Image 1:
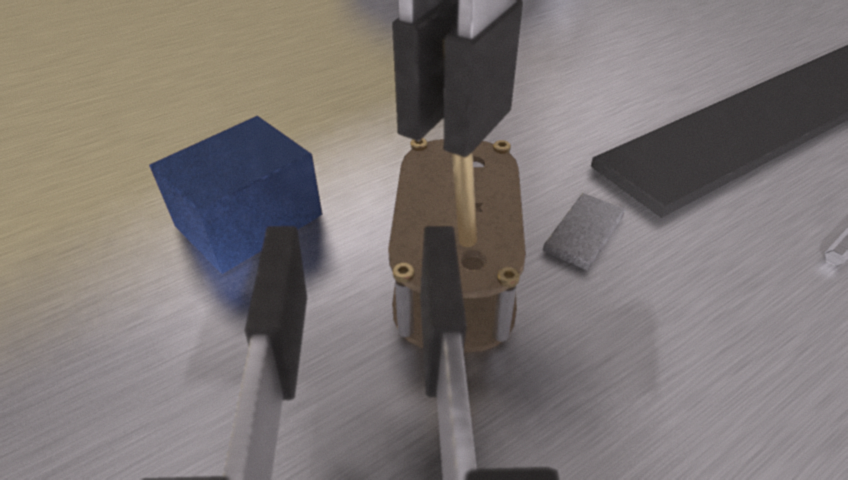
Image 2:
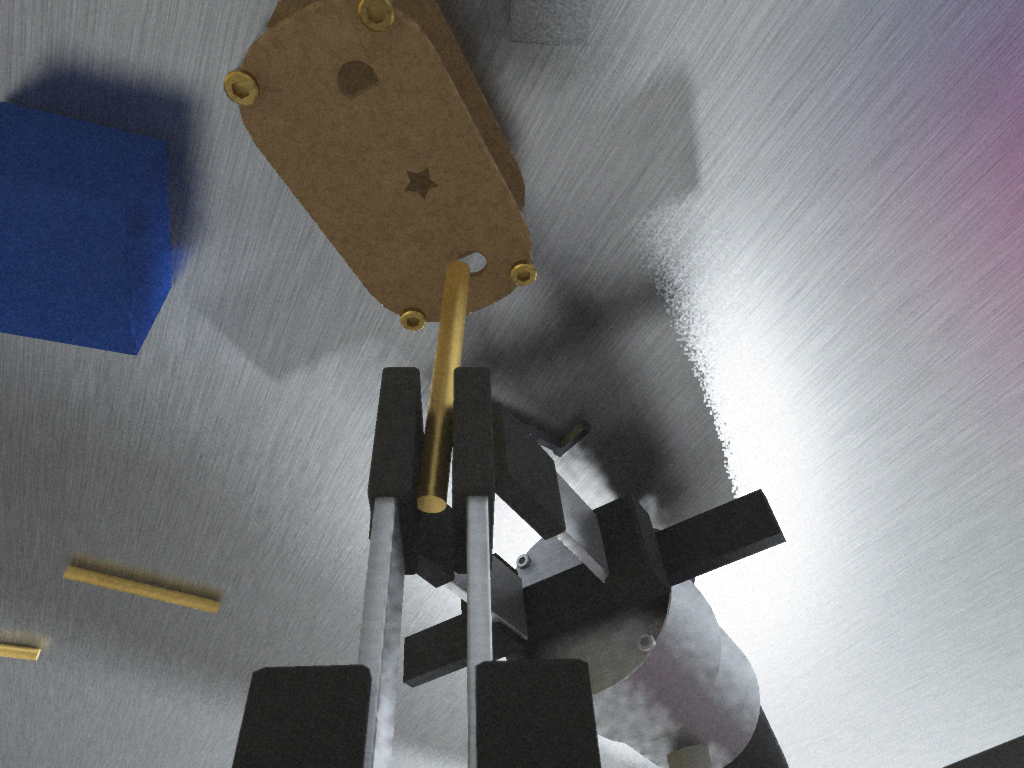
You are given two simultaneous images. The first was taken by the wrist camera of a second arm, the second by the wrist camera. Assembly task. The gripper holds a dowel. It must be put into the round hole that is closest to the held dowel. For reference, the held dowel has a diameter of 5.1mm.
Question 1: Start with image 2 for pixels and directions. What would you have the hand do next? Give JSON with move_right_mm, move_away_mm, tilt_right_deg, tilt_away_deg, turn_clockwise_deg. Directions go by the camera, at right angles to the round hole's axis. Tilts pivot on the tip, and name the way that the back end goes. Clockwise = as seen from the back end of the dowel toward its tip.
{"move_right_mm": 3.0, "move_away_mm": 2.0, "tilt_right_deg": 4, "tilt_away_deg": -4, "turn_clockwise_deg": 0}
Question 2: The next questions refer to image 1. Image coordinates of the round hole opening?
x=472, y=259
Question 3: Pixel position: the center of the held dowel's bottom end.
x=467, y=240
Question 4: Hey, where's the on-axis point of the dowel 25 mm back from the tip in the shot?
x=463, y=172
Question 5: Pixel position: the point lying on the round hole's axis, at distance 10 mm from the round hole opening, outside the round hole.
x=474, y=234
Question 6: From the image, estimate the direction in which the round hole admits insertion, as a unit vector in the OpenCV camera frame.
[0.01, 0.71, 0.70]
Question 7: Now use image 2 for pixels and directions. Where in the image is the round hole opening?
x=471, y=265
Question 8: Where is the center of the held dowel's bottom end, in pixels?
x=458, y=269
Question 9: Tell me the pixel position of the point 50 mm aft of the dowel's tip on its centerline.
x=437, y=450
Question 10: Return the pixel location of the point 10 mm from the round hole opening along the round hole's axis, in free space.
x=472, y=291
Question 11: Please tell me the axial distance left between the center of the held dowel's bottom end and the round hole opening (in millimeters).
4.6 mm
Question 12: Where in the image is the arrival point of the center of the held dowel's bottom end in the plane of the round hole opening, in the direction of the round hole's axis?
x=458, y=258
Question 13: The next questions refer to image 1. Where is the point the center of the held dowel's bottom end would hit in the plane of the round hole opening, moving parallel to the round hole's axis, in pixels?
x=467, y=251
